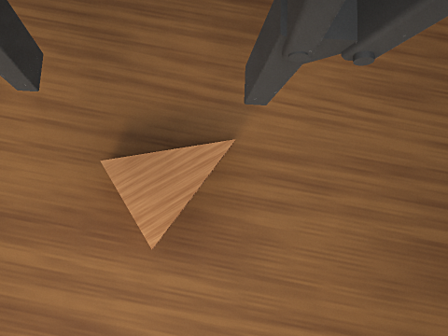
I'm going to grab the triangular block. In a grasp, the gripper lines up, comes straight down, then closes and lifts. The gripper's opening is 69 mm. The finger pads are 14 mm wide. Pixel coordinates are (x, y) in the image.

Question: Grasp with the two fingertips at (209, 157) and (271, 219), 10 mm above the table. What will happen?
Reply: A finger hits the triangular block on the way in.
